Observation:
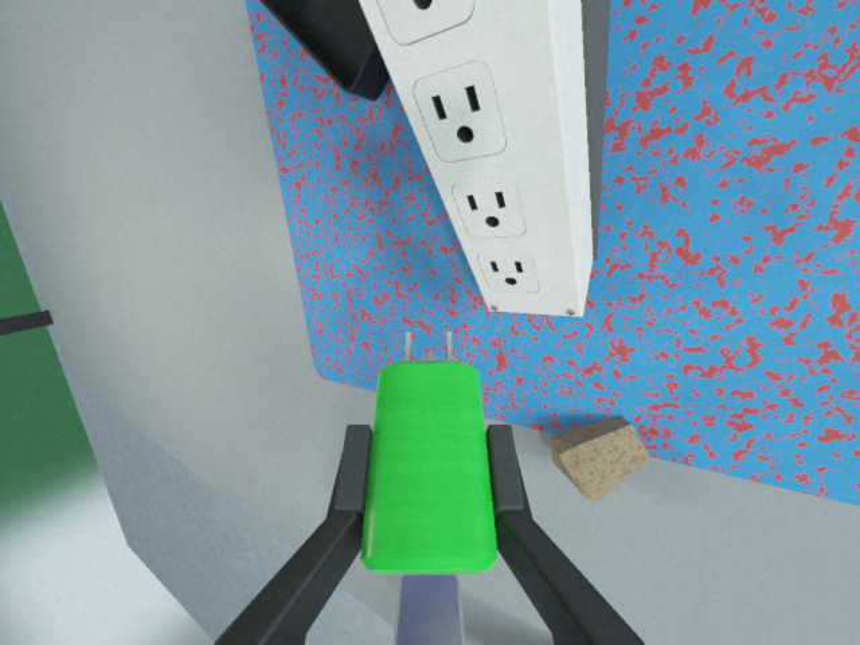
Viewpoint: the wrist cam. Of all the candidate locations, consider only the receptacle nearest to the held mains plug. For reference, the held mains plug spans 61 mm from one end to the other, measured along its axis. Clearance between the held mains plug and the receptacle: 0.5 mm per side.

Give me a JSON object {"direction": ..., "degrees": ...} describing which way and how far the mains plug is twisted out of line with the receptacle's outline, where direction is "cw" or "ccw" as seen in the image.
{"direction": "cw", "degrees": 22}
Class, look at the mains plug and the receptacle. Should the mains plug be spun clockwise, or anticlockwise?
anticlockwise
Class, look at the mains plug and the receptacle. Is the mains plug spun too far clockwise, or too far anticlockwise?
clockwise
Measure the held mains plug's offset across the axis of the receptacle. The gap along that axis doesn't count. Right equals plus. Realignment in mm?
2.1 mm
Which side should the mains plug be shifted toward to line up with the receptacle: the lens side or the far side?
the far side
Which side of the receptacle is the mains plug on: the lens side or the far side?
the lens side
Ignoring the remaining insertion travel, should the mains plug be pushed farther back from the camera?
Yes.
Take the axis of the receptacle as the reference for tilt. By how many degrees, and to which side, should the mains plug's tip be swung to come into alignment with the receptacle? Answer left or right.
19 degrees, right
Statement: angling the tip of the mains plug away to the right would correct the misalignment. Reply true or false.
true
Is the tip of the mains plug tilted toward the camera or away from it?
away
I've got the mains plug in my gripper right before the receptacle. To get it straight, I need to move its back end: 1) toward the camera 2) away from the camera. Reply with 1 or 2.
2
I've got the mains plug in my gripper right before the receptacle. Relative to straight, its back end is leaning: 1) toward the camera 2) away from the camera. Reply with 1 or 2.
1
